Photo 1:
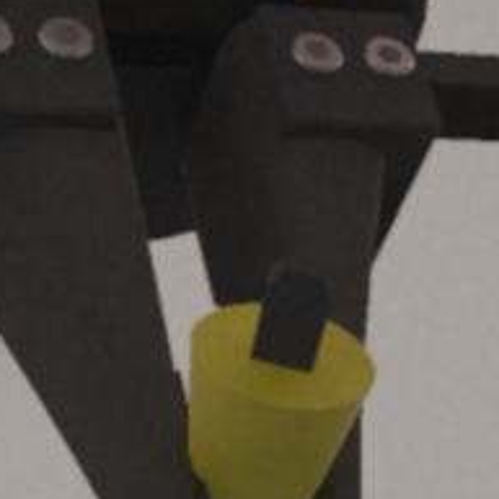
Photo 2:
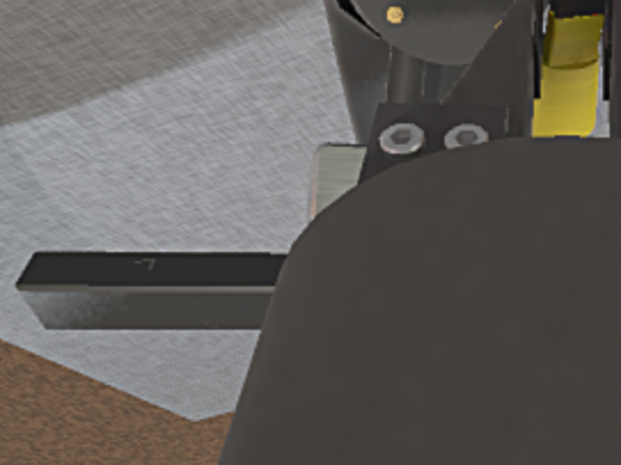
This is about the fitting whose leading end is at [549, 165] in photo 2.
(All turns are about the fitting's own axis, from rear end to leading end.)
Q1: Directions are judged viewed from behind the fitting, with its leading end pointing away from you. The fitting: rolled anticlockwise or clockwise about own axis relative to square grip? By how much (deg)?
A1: 23° anticlockwise
